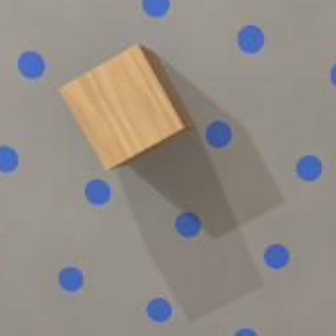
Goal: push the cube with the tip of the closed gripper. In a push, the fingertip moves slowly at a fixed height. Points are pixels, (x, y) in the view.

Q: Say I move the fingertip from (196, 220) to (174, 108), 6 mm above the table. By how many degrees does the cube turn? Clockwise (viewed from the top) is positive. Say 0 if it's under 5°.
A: -23

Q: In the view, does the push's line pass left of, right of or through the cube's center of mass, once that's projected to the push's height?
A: Right of it

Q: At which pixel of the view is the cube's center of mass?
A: (132, 109)

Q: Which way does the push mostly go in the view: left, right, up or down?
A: up
